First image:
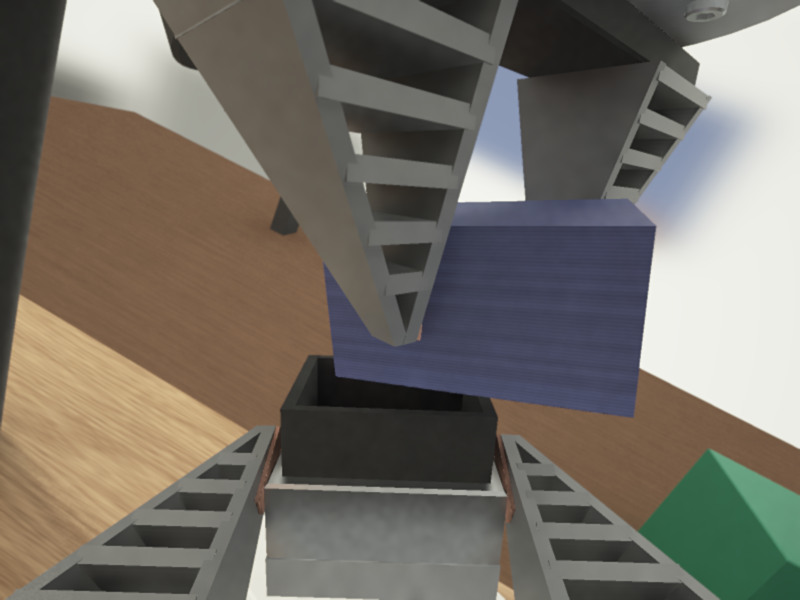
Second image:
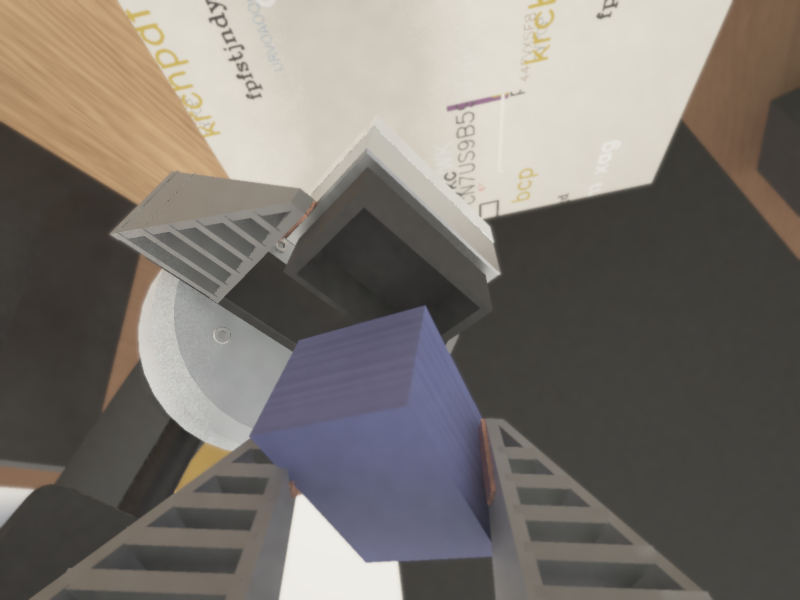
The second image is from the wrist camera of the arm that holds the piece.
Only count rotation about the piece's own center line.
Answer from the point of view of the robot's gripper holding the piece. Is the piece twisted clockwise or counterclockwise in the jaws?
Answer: counterclockwise
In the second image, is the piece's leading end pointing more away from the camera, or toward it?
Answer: away
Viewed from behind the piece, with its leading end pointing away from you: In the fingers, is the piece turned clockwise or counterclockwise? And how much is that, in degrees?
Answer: counterclockwise, 27 degrees
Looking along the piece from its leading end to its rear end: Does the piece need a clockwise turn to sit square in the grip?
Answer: no
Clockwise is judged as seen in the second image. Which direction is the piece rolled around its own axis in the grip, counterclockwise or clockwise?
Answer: counterclockwise
